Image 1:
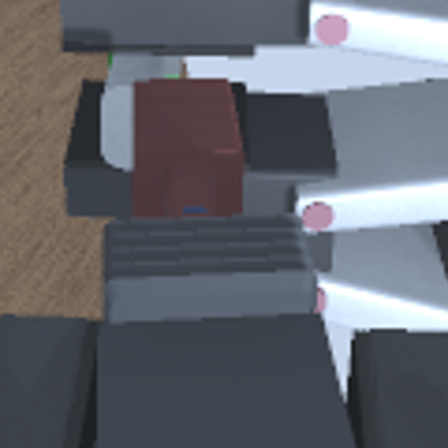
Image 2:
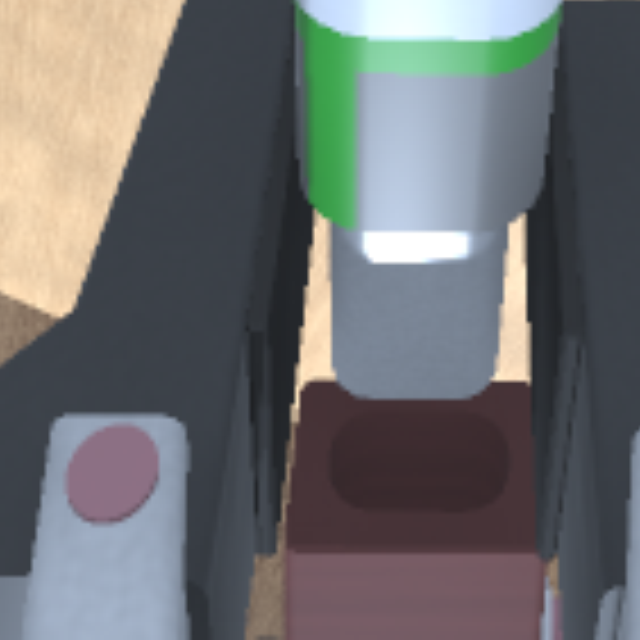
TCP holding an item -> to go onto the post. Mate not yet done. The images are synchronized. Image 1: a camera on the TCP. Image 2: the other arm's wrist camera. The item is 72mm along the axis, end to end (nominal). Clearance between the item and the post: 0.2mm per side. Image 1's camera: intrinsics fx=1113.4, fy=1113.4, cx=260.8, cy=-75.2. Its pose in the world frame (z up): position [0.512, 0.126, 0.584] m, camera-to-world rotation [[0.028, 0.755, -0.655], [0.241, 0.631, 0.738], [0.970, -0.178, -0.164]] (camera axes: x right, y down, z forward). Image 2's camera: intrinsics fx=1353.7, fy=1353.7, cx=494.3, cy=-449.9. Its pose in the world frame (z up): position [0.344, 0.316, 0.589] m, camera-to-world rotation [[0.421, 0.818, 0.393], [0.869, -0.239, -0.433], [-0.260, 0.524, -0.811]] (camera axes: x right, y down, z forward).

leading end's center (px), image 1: (180,139)
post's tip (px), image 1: (127,128)
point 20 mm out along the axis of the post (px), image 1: (107,218)
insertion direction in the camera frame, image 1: [0.00, -0.36, 0.93]
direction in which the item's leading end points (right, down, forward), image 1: [-0.12, -0.37, 0.92]
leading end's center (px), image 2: (419,459)
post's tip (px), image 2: (414,352)
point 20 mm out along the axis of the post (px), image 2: (409,491)
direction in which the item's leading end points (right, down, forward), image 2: [0.05, -0.93, -0.36]
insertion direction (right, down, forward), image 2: [0.05, -0.88, -0.48]
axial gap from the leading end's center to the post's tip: 1.2 mm
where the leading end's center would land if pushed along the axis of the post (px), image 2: (420,450)
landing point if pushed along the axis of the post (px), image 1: (180,134)
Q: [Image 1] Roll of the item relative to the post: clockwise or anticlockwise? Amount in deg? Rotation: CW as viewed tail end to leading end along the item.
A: 0°
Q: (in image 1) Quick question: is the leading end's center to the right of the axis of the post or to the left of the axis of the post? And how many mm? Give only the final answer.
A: 7.3 mm right
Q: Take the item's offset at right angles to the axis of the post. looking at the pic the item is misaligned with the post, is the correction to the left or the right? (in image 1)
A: to the left
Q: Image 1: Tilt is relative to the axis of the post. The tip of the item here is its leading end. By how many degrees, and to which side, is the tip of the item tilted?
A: 7° to the left
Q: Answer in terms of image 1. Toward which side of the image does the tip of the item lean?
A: Left
